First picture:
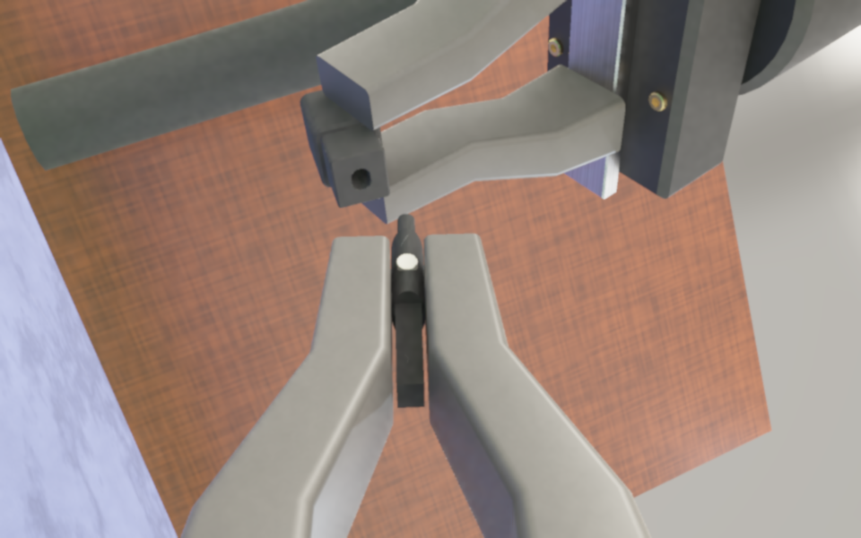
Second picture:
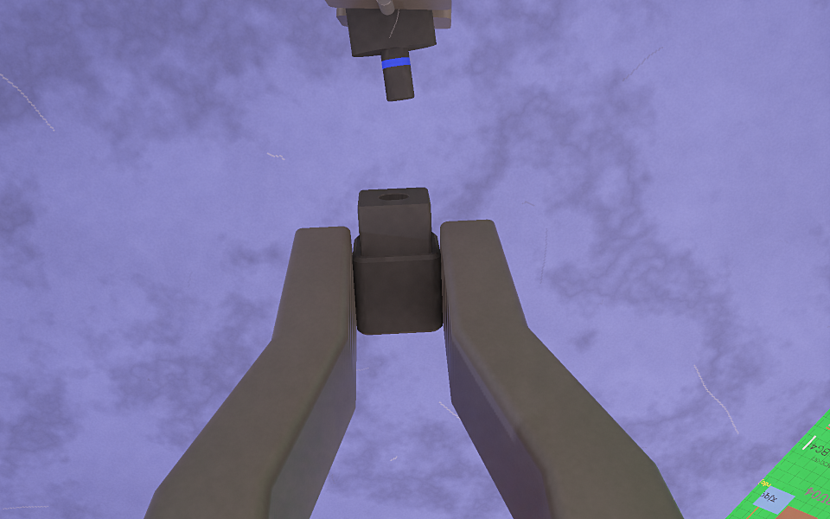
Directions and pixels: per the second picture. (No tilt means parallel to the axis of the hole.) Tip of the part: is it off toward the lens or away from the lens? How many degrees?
Toward the lens, 16°
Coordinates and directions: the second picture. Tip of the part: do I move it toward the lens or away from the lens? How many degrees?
Away from the lens, 16°
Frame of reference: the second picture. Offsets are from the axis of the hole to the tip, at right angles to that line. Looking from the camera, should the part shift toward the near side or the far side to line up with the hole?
Far side
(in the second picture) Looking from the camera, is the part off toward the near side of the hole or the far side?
Near side
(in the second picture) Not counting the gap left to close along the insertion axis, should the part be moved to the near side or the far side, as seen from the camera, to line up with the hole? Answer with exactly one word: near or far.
far
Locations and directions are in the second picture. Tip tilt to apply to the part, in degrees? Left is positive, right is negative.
+5°
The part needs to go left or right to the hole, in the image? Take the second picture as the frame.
Left
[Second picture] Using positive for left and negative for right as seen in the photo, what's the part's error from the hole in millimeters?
-2 mm
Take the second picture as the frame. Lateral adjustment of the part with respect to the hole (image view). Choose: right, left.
Left
